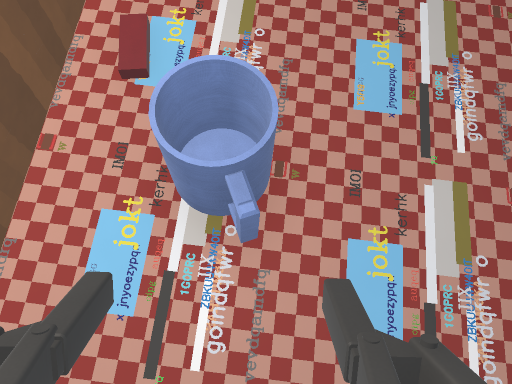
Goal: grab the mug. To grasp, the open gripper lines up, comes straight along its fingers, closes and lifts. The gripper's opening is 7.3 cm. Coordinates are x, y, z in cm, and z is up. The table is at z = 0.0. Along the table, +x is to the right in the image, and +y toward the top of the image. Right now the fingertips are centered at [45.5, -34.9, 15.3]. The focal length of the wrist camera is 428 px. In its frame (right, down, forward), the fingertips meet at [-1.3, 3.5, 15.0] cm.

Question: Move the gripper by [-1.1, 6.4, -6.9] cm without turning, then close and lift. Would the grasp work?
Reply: No.

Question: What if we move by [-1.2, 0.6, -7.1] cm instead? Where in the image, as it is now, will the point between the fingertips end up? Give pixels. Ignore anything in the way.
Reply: [202, 297]

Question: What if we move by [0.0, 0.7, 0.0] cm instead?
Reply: [219, 271]
